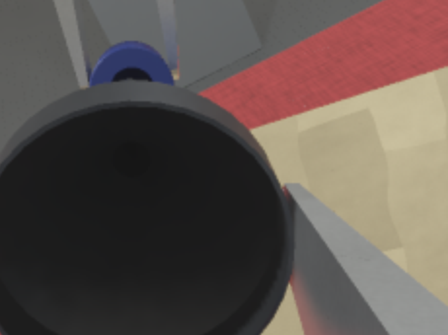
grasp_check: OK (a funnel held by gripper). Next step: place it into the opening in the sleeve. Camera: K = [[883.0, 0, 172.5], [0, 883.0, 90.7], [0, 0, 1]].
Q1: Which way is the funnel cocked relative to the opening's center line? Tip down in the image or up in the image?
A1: up

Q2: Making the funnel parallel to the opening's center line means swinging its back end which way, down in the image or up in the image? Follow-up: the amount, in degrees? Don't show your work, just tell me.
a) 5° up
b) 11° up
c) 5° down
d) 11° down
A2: b
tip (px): (129, 93)
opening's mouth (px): (132, 89)
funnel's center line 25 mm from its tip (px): (130, 129)
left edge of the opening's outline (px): (109, 89)
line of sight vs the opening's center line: 5°
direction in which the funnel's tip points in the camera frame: [-0.06, -0.29, 0.96]
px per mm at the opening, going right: 4.1
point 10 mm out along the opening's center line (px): (132, 93)
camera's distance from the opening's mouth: 21.6 cm

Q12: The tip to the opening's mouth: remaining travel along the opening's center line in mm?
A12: Hard to tell from nearly end-on: roughly 3 to 25 mm. A side view would help.
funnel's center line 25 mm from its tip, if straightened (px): (129, 105)
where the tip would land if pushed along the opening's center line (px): (129, 89)
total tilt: 11°
